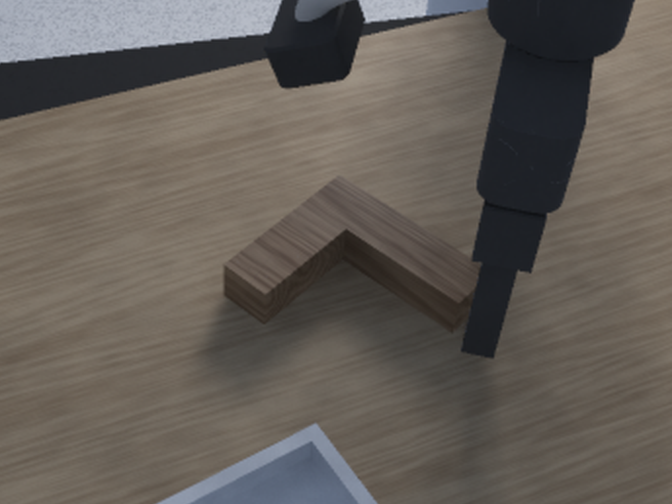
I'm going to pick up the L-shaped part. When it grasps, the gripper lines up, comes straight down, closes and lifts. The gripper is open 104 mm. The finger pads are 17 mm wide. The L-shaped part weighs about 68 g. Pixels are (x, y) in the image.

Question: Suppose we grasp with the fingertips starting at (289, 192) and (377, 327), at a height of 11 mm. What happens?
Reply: It's held firmly, and lifts cleanly.
